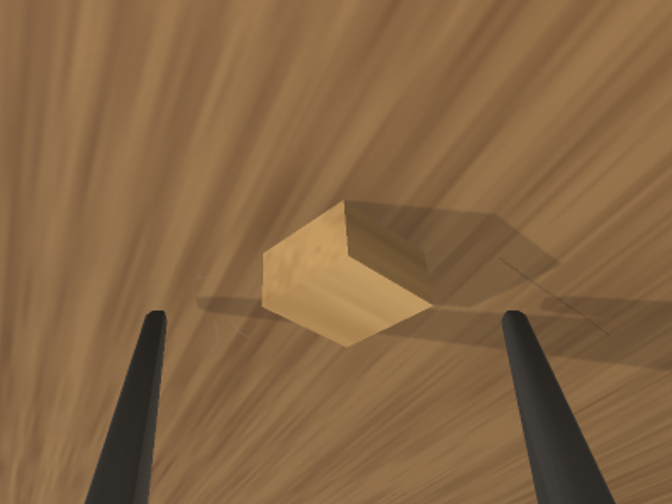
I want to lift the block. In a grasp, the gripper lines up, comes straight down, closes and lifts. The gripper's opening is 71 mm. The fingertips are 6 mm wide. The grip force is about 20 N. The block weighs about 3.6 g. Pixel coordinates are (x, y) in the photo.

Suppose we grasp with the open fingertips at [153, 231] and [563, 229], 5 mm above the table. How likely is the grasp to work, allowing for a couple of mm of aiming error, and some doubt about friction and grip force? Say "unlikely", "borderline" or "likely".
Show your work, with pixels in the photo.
Way in: clear.
The fingers overlap it by 7 mm from their tips.
They meet a corner or a slope.
That's too steep for friction to hold.
Answer: unlikely
